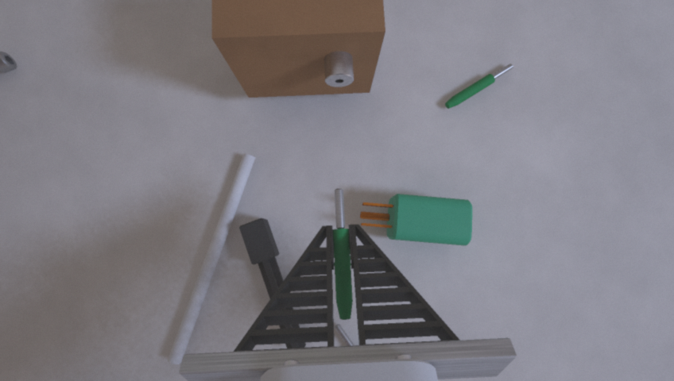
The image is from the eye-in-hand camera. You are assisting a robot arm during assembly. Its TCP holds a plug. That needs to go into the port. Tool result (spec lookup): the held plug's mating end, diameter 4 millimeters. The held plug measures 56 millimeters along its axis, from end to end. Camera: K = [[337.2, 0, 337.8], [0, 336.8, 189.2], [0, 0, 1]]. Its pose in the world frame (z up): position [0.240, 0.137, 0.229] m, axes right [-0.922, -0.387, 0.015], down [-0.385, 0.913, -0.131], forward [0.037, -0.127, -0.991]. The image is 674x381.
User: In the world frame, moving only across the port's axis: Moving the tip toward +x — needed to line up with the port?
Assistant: no
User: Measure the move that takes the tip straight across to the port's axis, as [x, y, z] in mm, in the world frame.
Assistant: [-3.3, -1.6, -15.4]
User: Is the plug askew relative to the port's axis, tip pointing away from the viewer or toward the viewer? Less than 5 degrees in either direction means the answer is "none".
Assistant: none
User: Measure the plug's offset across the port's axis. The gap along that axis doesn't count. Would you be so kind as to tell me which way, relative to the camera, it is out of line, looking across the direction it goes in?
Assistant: Toward the camera
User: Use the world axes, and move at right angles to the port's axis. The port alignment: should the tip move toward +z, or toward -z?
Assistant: -z
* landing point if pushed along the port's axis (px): (332, 66)
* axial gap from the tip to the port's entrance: 59 mm
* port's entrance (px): (339, 81)
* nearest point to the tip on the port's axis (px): (345, 192)
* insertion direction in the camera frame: [-0.05, -0.99, 0.13]
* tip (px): (338, 188)
